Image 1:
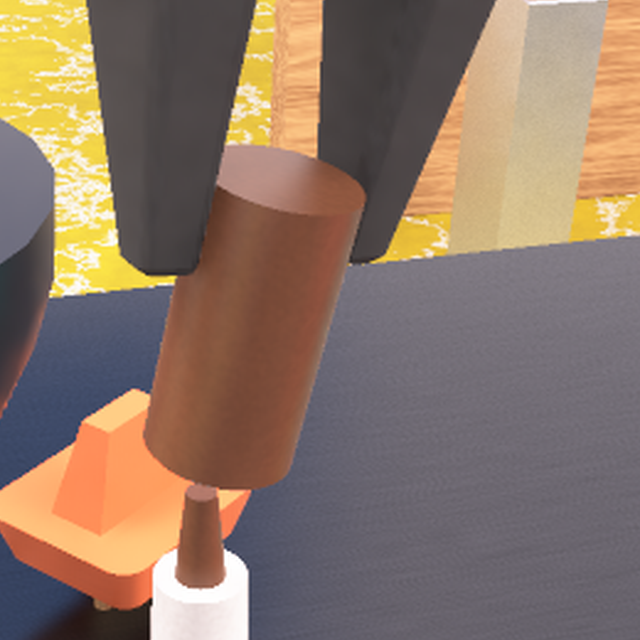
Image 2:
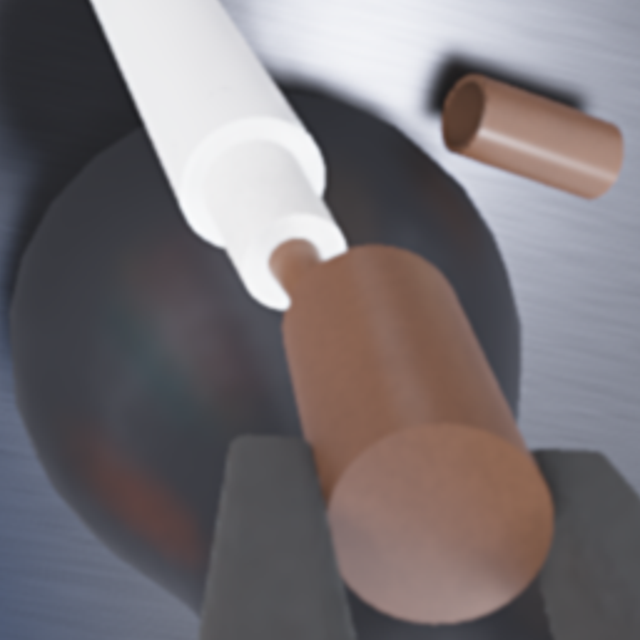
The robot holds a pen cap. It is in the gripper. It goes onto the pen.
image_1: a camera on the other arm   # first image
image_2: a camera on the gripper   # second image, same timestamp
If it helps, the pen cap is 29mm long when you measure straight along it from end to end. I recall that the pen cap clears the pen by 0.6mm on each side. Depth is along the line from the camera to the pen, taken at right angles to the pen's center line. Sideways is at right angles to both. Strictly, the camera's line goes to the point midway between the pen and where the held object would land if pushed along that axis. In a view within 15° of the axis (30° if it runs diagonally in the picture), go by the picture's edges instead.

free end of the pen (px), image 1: (201, 491)
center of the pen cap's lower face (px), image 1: (216, 448)
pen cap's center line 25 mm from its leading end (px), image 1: (272, 221)
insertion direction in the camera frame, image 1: [-0.02, 0.83, 0.55]
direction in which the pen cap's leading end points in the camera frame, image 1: [-0.21, 0.82, 0.53]
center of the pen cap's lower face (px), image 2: (371, 325)
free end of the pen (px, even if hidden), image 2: (327, 321)
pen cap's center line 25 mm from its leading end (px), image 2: (427, 489)
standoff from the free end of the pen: 8 mm
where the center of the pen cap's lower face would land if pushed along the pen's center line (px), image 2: (341, 276)
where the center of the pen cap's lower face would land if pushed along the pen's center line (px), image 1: (215, 516)
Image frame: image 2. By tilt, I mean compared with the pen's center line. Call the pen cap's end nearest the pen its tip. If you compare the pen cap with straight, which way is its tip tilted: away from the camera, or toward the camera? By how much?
Away from the camera, 9 degrees
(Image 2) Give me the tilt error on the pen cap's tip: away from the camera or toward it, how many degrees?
Away from the camera, 9°
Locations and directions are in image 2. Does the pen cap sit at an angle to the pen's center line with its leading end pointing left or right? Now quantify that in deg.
right, 6°
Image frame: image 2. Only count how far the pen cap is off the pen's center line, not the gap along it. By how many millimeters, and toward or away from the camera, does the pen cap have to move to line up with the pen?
4 mm away from the camera.
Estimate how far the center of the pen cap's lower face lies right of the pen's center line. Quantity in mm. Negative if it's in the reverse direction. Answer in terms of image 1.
2
